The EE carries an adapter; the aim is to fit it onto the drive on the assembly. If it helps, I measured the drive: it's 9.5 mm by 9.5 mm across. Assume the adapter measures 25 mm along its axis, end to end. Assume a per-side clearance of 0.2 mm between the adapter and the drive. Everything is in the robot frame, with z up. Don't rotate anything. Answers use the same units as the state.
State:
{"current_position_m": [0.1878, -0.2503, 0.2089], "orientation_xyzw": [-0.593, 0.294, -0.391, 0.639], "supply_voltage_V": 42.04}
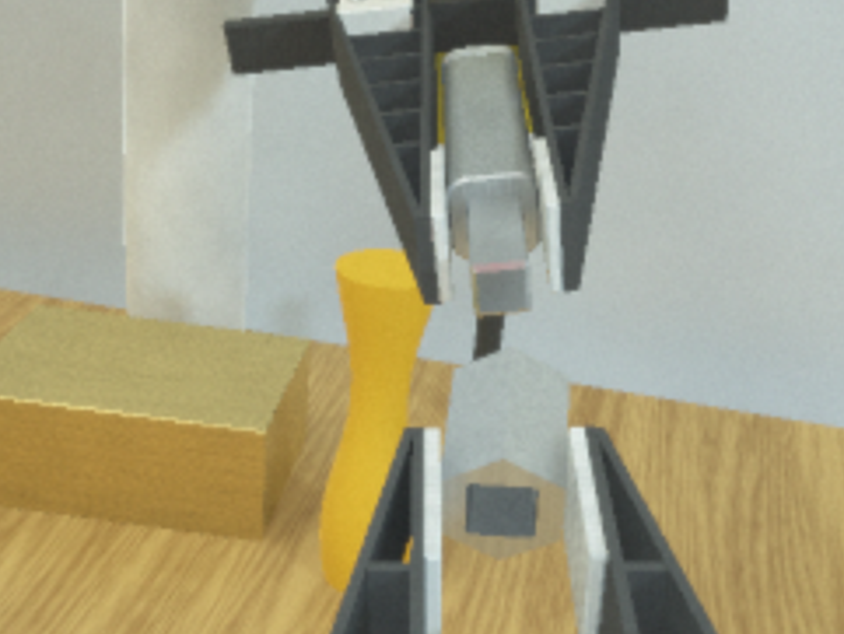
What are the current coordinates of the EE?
[0.1878, -0.2503, 0.2089]
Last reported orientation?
[-0.593, 0.294, -0.391, 0.639]
